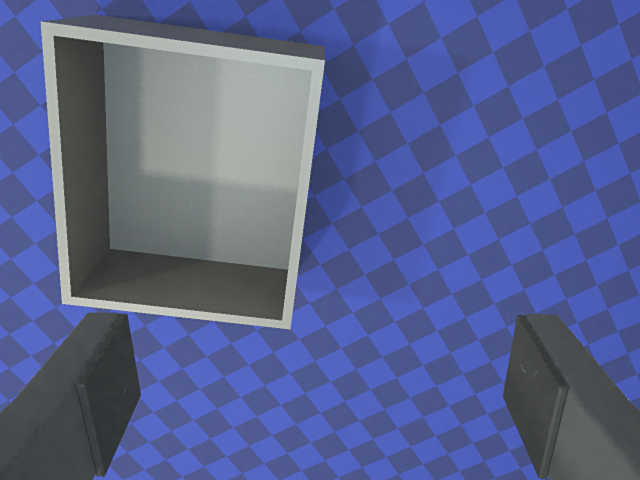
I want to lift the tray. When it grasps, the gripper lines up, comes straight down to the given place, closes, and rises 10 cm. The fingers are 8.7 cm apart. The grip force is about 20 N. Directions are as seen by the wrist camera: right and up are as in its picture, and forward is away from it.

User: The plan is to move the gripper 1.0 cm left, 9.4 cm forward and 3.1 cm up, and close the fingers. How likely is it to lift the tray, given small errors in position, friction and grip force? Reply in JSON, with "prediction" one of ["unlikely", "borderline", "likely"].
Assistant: {"prediction": "borderline"}
